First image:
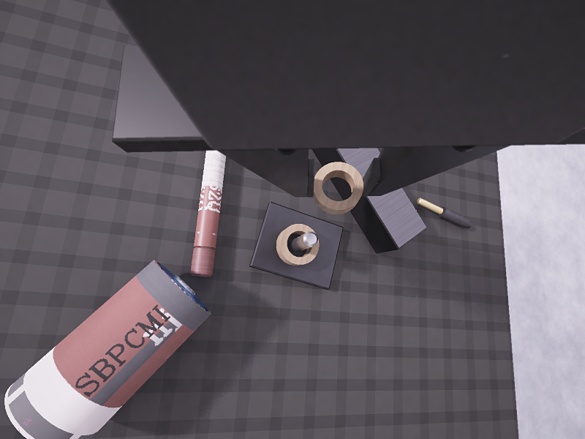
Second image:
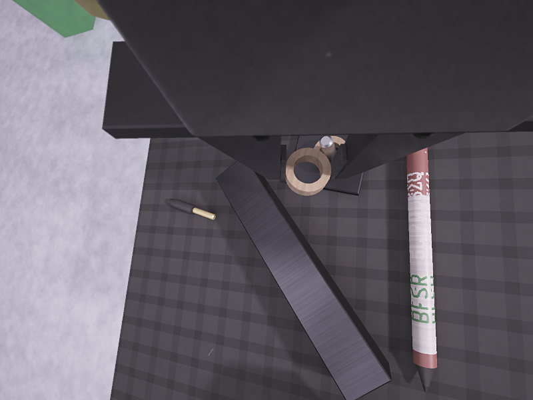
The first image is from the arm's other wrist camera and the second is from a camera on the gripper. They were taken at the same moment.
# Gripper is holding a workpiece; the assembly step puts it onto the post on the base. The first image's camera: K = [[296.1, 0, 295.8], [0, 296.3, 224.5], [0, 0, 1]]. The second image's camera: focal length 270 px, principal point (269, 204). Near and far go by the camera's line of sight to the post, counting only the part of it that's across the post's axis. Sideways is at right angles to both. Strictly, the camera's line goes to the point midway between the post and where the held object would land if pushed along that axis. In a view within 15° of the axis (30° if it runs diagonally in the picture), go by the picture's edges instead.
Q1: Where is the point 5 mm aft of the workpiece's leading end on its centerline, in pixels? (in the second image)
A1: (307, 171)
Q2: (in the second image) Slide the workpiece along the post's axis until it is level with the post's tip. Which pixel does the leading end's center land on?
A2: (310, 179)
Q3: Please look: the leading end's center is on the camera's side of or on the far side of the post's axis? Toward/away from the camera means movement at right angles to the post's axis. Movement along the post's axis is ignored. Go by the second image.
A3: Camera's side
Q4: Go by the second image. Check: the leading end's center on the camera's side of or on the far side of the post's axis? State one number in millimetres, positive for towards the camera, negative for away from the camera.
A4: +14.3
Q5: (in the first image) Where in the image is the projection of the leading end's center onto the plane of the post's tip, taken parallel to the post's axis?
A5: (328, 197)
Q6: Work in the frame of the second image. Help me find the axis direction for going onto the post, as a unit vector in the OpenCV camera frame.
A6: [0.34, 0.17, 0.92]
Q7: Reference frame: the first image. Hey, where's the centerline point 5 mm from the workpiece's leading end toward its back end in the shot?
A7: (337, 188)
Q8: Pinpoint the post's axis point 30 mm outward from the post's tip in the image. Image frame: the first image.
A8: (340, 225)
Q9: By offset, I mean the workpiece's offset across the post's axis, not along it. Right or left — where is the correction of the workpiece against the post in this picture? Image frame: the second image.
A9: Right
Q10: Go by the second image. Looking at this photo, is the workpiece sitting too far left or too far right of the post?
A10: It's sitting too far left.
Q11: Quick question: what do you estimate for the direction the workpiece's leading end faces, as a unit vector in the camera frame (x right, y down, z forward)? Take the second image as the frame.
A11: [0.03, 0.19, 0.98]
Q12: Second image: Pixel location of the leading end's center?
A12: (306, 174)
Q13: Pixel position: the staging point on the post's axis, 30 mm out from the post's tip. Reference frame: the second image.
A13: (314, 111)
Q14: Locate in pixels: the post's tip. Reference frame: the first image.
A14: (311, 238)
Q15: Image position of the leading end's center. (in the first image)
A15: (336, 191)
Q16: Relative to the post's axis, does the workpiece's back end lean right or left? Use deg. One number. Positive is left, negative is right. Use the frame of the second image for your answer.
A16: -16.7
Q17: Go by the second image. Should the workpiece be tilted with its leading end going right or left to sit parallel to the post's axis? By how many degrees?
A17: Right, 16.7°
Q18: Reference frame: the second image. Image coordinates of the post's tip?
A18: (325, 140)
